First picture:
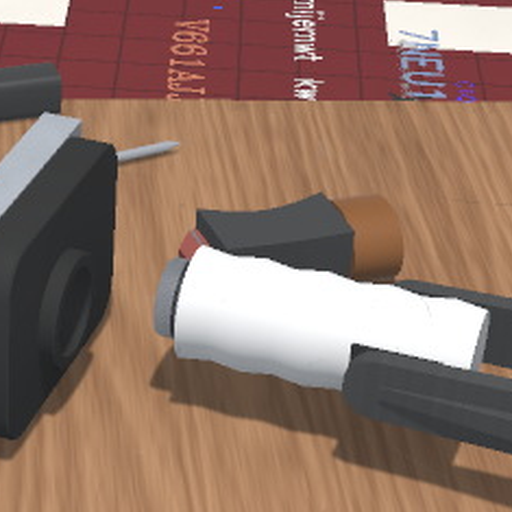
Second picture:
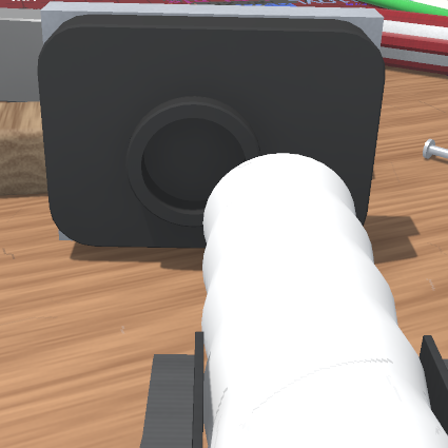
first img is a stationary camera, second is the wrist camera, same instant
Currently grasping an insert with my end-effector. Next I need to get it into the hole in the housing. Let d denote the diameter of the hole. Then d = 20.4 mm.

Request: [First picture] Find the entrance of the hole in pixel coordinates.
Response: x=75, y=311
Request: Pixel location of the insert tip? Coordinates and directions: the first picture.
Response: x=165, y=295
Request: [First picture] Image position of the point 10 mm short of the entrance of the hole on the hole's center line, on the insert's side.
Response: x=118, y=321
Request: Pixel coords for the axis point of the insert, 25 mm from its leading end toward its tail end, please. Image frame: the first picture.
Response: x=273, y=319
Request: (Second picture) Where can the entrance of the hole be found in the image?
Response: x=193, y=167
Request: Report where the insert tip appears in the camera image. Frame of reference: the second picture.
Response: x=276, y=207
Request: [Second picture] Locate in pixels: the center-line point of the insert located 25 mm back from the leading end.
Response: x=290, y=285
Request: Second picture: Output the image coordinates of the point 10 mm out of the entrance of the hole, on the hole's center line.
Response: x=192, y=189
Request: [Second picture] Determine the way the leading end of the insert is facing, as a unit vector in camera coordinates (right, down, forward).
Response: [0.00, -0.44, 0.90]
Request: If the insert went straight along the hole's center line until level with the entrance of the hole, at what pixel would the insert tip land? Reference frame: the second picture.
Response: x=269, y=171
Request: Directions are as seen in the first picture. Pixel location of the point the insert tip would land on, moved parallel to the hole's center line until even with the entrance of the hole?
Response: x=99, y=281
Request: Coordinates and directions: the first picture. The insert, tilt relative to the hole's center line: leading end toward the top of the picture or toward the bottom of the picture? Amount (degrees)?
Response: 0.0°
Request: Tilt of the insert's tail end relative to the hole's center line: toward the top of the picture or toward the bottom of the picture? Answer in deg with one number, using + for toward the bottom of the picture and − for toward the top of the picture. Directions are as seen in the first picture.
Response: 0.0
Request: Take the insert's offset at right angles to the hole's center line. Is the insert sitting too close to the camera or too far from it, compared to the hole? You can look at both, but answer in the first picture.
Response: Too far
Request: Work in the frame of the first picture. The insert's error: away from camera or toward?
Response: Away from the camera.
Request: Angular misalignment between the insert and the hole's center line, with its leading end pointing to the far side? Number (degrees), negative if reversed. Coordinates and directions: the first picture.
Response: 0.0
